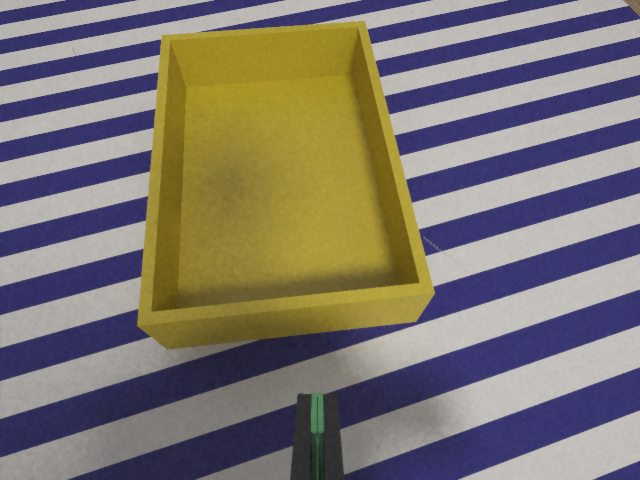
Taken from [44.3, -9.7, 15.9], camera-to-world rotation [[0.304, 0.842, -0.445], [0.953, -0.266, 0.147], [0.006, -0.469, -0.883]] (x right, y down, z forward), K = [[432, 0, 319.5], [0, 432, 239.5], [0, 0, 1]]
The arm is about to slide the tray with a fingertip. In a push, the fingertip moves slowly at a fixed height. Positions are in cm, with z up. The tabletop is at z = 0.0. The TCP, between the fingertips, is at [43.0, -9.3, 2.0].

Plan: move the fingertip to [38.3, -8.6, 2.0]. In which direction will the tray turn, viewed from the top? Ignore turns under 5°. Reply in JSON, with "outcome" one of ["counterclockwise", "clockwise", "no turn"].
{"outcome": "no turn"}

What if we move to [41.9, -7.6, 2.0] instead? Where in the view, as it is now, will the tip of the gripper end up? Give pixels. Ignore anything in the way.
[357, 365]
